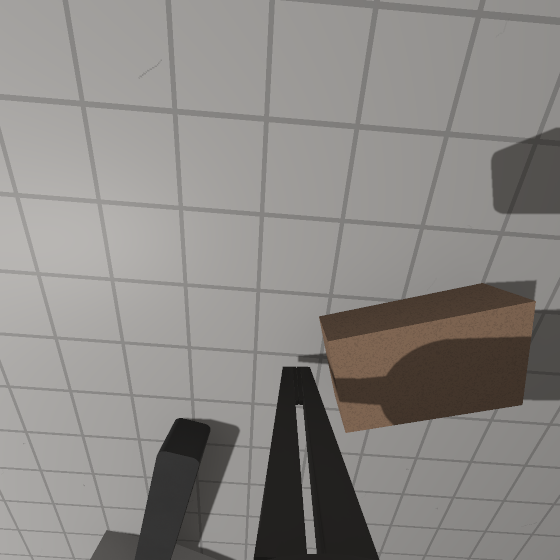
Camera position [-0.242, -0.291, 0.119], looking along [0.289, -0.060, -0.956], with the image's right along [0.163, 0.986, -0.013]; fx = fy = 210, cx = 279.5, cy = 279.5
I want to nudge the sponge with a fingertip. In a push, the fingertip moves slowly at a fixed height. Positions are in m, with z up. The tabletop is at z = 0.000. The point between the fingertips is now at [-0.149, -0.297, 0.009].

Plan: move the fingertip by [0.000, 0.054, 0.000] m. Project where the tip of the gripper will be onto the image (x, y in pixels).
[384, 356]

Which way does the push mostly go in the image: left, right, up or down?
right

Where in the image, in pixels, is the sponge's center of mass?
[414, 357]

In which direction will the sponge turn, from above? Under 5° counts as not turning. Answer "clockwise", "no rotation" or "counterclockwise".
no rotation

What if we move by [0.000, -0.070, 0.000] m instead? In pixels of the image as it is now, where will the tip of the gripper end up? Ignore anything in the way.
[189, 382]
